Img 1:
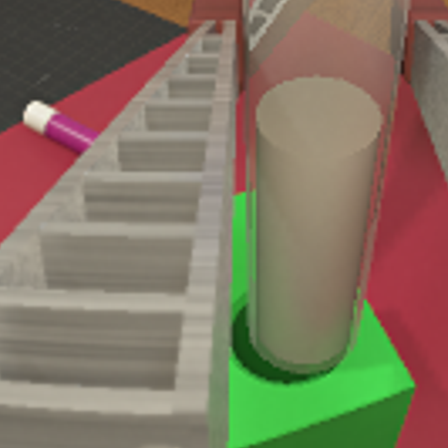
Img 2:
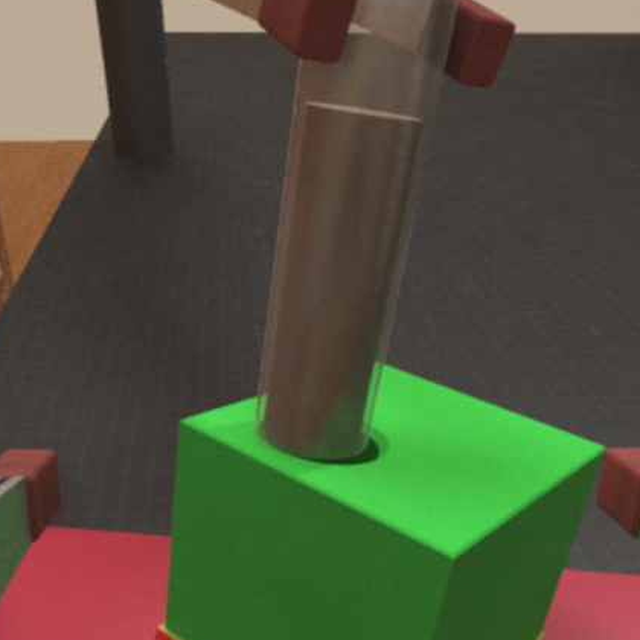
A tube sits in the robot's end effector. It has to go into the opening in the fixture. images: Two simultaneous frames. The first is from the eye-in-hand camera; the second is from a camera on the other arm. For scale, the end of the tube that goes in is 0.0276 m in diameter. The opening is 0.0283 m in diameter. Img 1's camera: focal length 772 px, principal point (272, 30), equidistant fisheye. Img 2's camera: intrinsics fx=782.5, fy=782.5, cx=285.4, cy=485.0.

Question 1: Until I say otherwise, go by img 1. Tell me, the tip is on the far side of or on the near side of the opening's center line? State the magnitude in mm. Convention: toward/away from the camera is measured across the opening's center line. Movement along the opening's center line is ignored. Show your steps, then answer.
Img 1: tip at (303, 328), opening at (286, 331)
Img 2: tip at (310, 436), opening at (324, 435)
Let g be the gap along the axis, d the offset away from img 1's camera, and s the offset to the right in img 1
s ≈ 4.3 mm
In img 1 it looks 0.8 mm out along the axis: 0.54 g + 0.84 d - 0.02 s = 0.8
In img 2 it looks -0.9 mm out along the axis: 0.92 g - 0.34 d - 0.21 s = -0.9
Solving: g = 0.3 mm, d = 0.9 mm
Final answer: far side, 0.9 mm
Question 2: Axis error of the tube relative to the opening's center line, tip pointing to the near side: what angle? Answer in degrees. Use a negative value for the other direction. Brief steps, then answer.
Tip at (303, 328)
50 mm back along its center line: (313, 194)
If it were straight, that would be at (313, 196)
The difference has a component of 2.2 px to the far side
At about 3.59 px/mm, that's 2.2 / 3.59 = 0.6 mm
Its back end leans asin(0.6 / 50) = 1° that way, so its tip points to the near side
Final answer: 1
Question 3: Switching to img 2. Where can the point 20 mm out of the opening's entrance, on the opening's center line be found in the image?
(337, 357)
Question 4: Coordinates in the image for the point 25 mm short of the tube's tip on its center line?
(326, 337)
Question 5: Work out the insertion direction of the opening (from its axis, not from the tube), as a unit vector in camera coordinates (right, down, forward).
[-0.13, 0.88, 0.46]
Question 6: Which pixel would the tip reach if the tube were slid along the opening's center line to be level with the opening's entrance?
(310, 437)
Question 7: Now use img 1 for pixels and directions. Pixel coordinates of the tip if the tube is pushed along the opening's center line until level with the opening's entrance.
(303, 329)
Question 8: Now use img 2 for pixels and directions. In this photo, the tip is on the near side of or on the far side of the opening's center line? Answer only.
near side
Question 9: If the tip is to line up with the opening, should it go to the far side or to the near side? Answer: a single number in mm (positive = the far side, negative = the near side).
2.9
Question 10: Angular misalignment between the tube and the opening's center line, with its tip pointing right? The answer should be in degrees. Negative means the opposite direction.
0
